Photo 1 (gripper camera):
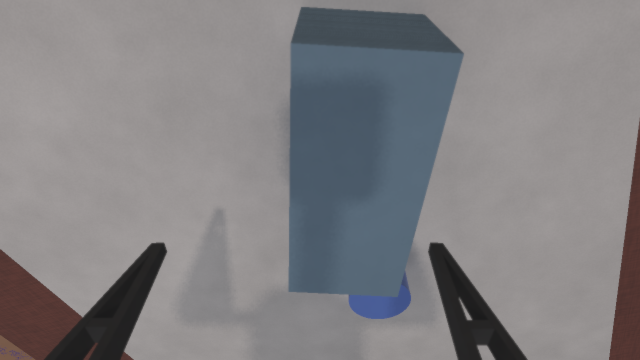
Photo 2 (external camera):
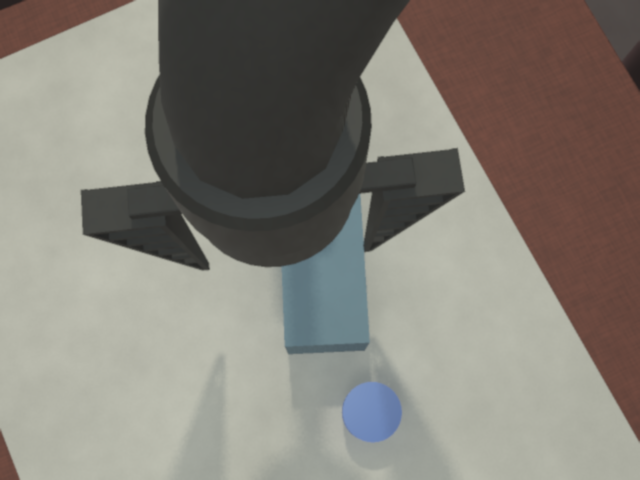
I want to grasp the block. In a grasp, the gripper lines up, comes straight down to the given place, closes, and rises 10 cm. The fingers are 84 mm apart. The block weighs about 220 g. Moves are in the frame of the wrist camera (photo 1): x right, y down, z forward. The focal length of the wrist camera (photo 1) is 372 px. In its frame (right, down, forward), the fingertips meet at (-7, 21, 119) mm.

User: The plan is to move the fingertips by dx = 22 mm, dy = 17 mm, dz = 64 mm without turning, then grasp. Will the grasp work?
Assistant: No.
